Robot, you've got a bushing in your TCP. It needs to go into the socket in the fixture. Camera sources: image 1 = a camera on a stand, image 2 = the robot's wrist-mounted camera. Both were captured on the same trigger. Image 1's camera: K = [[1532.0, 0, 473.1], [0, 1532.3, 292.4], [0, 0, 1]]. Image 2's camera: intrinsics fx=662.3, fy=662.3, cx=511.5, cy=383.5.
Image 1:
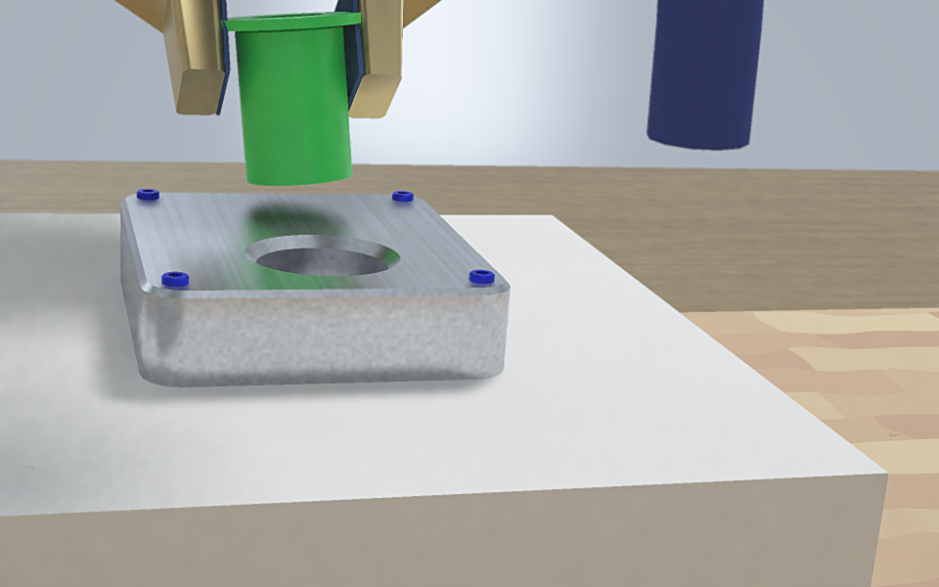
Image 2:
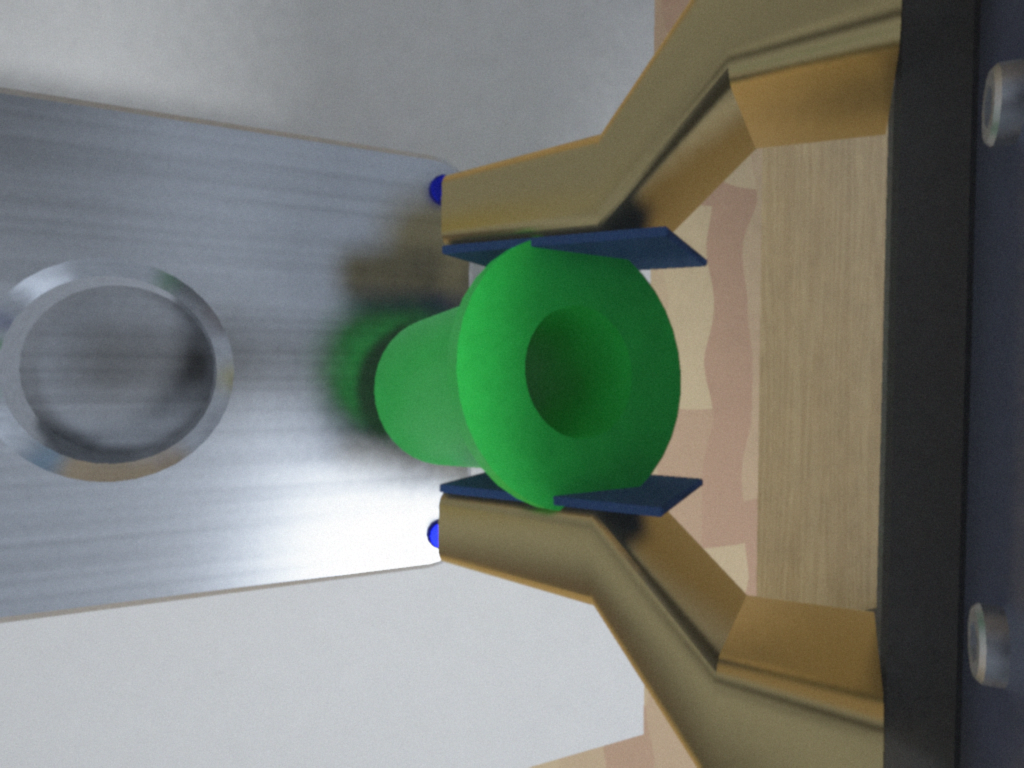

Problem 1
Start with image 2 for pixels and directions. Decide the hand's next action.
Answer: Swing the bushing's back end 6 degrees left and 5 degrees down in the image, pivoting on its tip. Shift the bushing 0.042 m left and 0.003 m up in the image. Then guide it straight in.
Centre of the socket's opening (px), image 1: [323, 254]
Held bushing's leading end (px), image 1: [299, 177]
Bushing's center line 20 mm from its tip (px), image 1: [292, 79]
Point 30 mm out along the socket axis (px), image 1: [330, 88]
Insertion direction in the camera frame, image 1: [-0.07, 0.96, 0.28]
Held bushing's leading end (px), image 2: [445, 390]
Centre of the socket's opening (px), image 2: [112, 370]
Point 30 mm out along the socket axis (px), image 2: [76, 373]
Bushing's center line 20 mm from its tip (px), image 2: [517, 380]
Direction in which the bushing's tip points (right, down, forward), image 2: [-0.52, 0.07, 0.85]
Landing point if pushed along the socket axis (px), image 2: [434, 389]
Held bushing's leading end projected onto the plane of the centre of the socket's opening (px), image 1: [298, 199]
